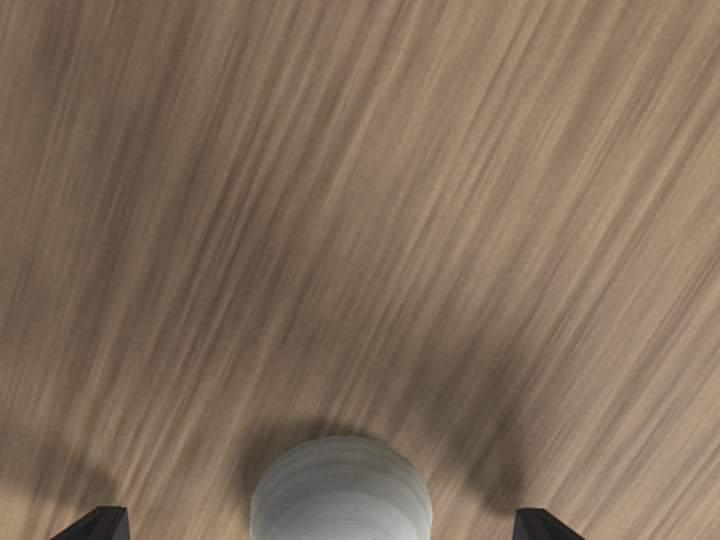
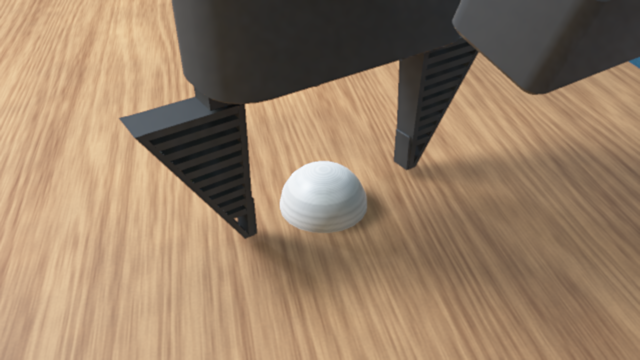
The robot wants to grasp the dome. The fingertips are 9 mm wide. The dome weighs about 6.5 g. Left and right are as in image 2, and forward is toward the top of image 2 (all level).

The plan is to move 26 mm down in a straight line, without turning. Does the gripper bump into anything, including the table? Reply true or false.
true
